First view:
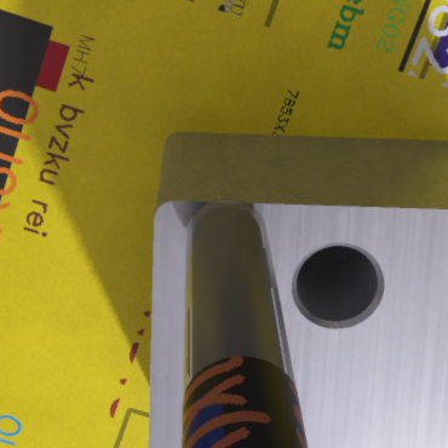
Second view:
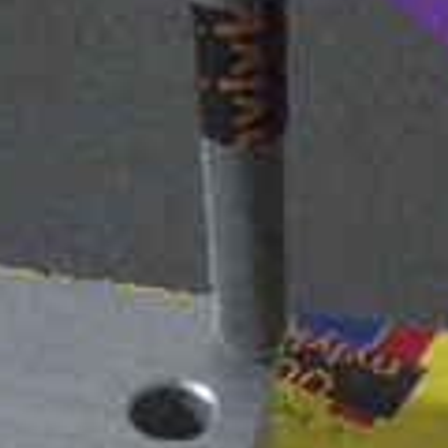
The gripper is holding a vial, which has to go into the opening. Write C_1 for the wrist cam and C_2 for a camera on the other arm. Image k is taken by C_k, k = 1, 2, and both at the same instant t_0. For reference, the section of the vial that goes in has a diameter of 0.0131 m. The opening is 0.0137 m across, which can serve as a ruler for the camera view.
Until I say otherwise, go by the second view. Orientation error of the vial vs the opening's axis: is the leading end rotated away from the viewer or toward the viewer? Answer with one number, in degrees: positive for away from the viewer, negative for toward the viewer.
-1
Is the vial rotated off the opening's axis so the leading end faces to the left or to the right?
Right
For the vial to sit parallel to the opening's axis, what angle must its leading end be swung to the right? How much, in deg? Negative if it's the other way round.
-6
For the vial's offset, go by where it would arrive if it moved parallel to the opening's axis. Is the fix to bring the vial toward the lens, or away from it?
Toward the lens, 17.1 mm.
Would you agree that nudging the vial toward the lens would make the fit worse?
No
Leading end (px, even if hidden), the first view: x=226, y=232
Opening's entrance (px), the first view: x=338, y=286
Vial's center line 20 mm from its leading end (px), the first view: x=232, y=304
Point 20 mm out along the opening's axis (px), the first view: x=363, y=351
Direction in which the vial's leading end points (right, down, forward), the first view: [0.00, -0.30, 0.95]
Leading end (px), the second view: x=254, y=338
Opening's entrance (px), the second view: x=172, y=409
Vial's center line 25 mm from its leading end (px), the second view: x=248, y=210
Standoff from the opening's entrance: 2.1 mm
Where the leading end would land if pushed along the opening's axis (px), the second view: x=253, y=347
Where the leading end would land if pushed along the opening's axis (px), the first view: x=225, y=227
